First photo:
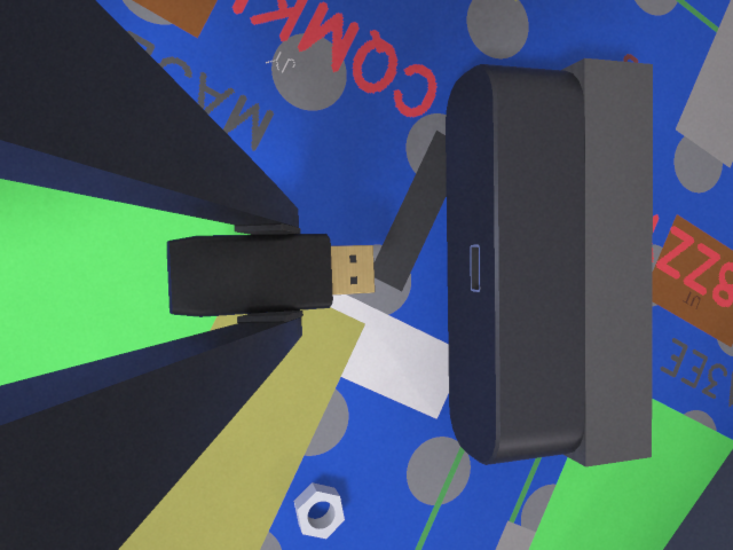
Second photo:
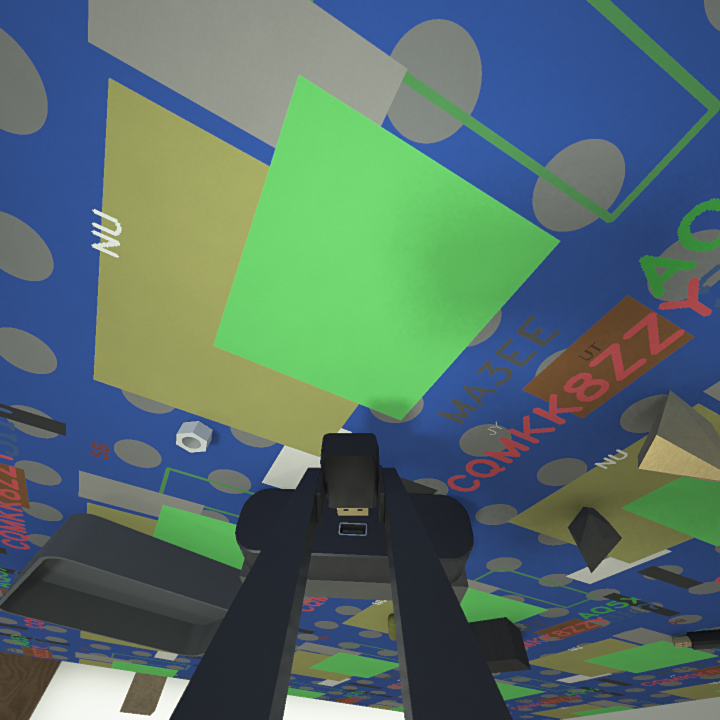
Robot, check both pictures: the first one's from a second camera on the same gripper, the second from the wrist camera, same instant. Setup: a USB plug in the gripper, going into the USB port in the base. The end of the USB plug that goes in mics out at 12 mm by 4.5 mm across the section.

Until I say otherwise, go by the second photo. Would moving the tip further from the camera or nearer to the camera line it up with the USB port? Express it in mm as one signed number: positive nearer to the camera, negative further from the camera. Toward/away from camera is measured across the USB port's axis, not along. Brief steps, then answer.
The second photo: tip at (353, 510), USB port at (352, 529)
The first photo: tip at (370, 268), USB port at (475, 268)
Let g be the gap along the axis, d the offset away from the second photo's camera, and s the offset to the right in the second photo
s ≈ 0.3 mm
In the second photo it looks 6.7 mm out along the axis: 0.44 g + 0.9 d = 6.7
In the first photo it looks 26.1 mm out along the axis: 0.89 g + 0.45 d + 0.02 s = 26.1
Solving: g = 33.9 mm, d = -9.2 mm
Final answer: -9.2
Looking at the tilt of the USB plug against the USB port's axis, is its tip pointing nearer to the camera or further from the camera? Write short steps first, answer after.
If it were straight, the USB plug would be seen about 29° from end-on
It's seen about 21° from end-on
Its back end leans 29 - 21 = 8° nearer to the camera, so its tip points further from the camera
Final answer: Further
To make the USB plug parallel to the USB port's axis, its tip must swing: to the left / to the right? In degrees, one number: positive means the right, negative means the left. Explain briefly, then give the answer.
Tip at (353, 510)
30 mm back along its center line: (351, 474)
If it were straight, that would be at (352, 464)
The difference has a component of 1.5 px to the left
At about 2.95 px/mm, that's 1.5 / 2.95 = 0.5 mm
Its back end leans asin(0.5 / 30) = 1° that way, so its tip points to the right
Final answer: -1
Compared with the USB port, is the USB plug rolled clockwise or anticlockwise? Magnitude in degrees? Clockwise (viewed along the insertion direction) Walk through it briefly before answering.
Across its tip, its midline runs from (338, 510) to (368, 509)
Matched to the USB port, that would run from (338, 509) to (368, 510)
So it's rolled about 2° anticlockwise
Final answer: Anticlockwise, 2 degrees
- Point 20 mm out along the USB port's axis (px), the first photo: (409, 270)
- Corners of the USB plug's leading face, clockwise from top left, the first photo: (366, 245), (373, 244), (375, 292), (368, 292)
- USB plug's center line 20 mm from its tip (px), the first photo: (294, 272)
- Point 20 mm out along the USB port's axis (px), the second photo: (352, 506)
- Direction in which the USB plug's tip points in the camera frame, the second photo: [0.01, 0.72, 0.69]
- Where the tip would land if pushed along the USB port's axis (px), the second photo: (354, 548)
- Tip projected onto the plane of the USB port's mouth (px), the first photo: (490, 265)
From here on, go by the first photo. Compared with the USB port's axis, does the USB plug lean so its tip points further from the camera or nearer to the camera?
Further
